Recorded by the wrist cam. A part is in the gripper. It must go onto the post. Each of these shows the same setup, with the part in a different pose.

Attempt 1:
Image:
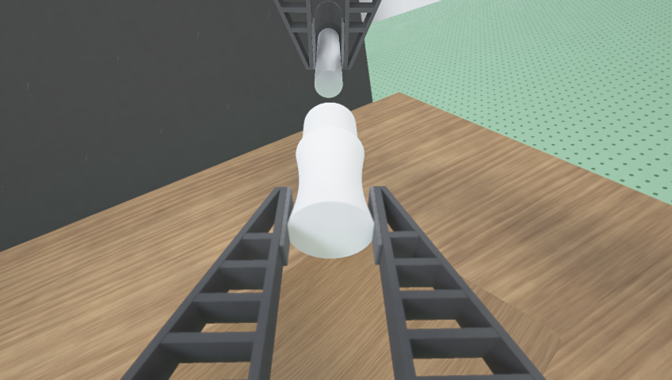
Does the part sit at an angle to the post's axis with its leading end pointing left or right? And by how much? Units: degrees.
0°

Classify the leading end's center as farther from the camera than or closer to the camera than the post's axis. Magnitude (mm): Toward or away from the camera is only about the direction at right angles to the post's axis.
4.9 mm farther

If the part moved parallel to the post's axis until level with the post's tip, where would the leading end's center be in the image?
x=329, y=95

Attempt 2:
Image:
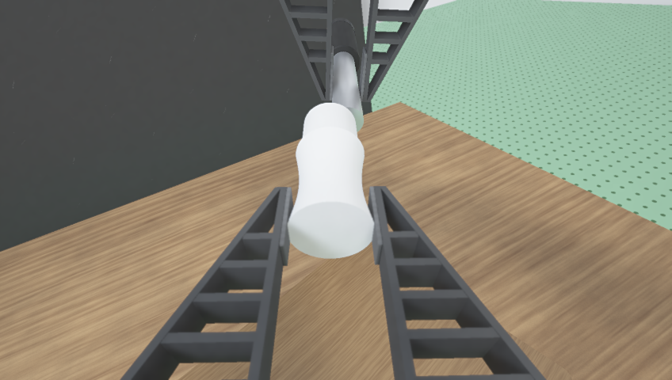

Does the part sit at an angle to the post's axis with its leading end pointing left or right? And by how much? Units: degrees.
0°

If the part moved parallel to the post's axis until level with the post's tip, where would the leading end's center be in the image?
x=329, y=121

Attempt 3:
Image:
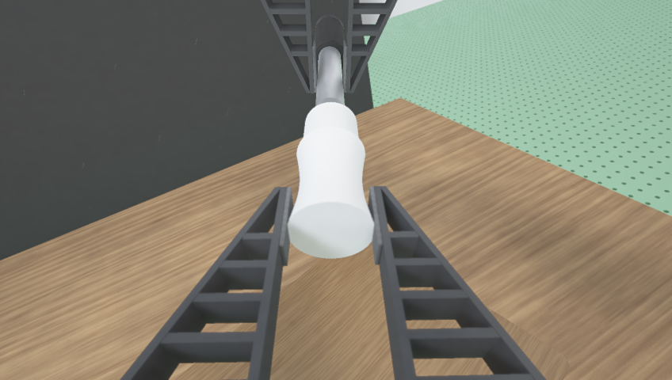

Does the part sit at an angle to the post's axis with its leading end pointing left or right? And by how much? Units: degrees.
0°

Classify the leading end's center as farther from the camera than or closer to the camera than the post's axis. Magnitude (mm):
0.2 mm closer

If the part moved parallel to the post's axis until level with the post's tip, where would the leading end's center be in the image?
x=330, y=111

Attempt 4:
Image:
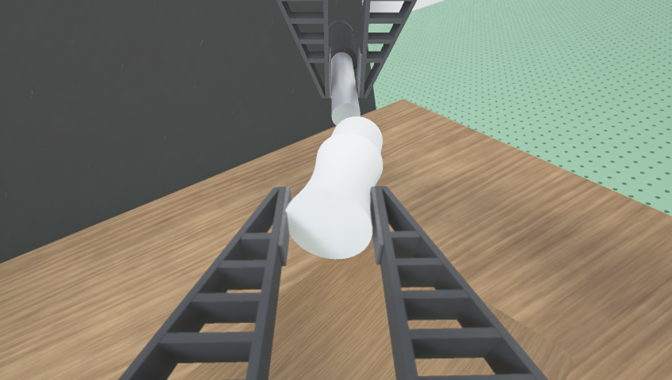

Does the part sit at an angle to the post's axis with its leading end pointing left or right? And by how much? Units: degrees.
12° right

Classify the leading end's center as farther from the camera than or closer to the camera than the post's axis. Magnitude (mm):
1.9 mm farther

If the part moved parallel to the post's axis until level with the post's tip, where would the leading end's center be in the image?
x=354, y=119

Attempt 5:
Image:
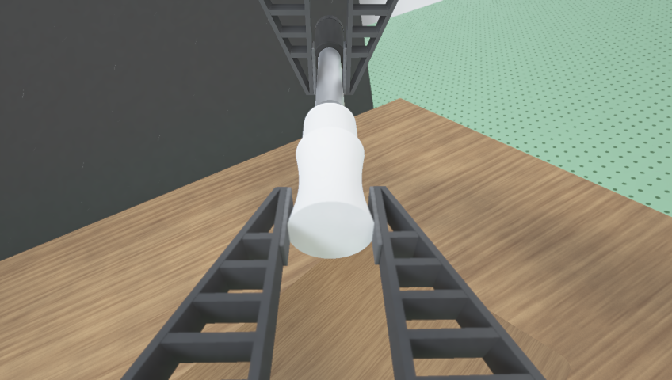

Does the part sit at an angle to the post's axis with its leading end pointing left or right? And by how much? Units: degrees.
0°

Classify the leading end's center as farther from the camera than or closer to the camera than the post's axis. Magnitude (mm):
0.0 mm

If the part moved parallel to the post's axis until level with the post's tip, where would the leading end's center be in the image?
x=329, y=113

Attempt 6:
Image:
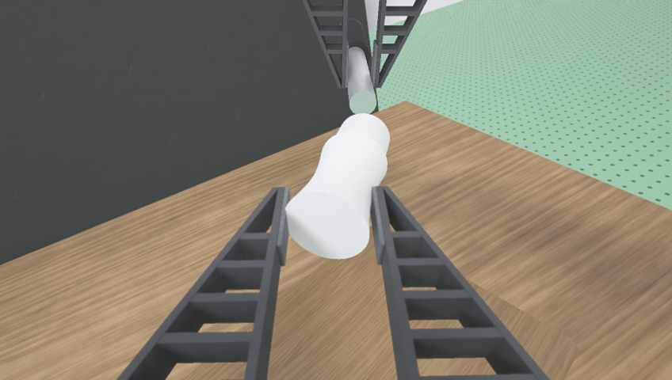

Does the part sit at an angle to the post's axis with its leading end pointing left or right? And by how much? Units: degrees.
15° right

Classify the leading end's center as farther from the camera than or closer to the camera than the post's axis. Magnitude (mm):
0.1 mm farther

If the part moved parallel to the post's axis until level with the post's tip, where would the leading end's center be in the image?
x=359, y=104

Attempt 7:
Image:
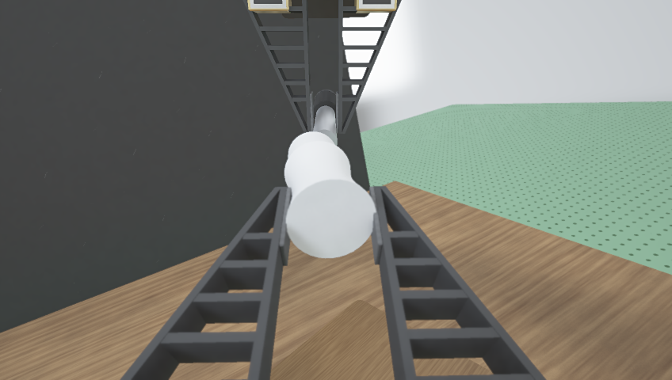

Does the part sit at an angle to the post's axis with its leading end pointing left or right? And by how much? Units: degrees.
8° left

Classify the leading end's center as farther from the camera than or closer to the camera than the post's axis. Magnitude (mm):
0.7 mm closer

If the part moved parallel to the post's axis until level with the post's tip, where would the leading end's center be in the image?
x=315, y=139

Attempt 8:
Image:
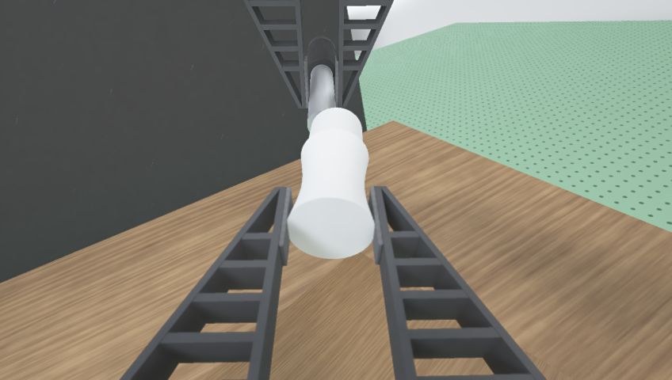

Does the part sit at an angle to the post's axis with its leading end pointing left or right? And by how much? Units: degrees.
4° right

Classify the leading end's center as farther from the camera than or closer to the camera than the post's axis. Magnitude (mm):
0.2 mm closer

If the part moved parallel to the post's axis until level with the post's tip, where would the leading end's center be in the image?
x=335, y=123
